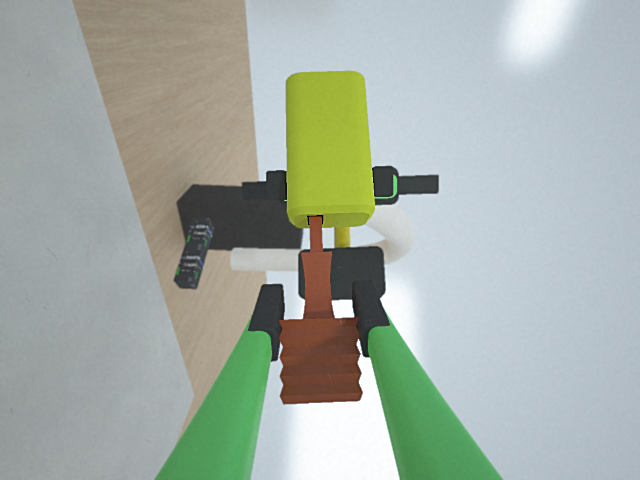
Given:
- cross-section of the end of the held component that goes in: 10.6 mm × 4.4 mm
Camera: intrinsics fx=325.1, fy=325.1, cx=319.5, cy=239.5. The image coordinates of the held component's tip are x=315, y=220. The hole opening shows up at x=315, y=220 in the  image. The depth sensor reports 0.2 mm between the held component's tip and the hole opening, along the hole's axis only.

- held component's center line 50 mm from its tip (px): x=320, y=367
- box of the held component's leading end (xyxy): [309, 216, 321, 224]
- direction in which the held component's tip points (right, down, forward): [-0.04, -0.97, 0.23]
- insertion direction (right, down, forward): [-0.04, -0.97, 0.23]
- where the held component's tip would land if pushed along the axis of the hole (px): x=315, y=220
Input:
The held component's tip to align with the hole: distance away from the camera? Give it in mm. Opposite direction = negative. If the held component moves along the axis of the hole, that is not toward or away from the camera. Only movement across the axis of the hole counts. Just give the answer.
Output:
0.0
